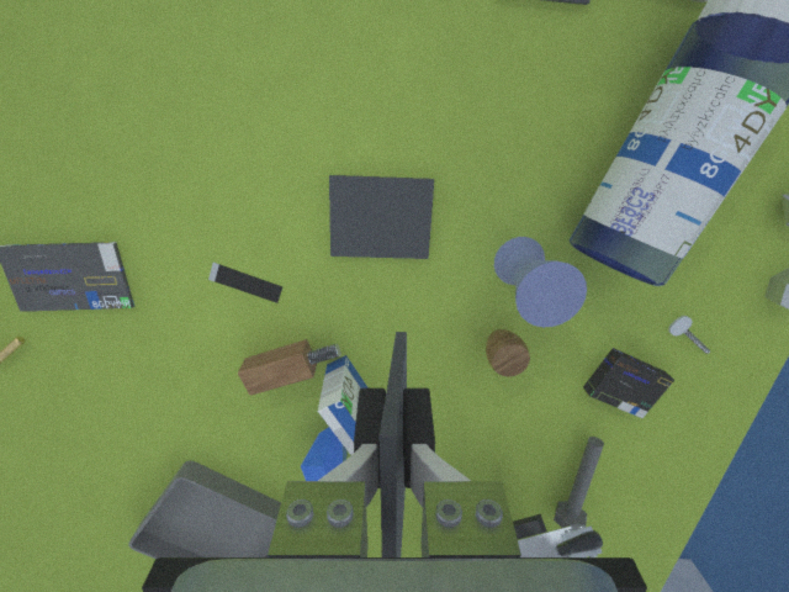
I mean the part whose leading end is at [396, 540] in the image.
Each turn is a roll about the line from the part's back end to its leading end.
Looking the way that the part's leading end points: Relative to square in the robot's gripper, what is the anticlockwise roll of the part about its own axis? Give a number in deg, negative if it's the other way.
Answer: -4
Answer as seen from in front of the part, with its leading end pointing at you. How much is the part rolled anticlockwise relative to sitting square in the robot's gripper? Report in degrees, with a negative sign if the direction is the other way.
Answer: +4
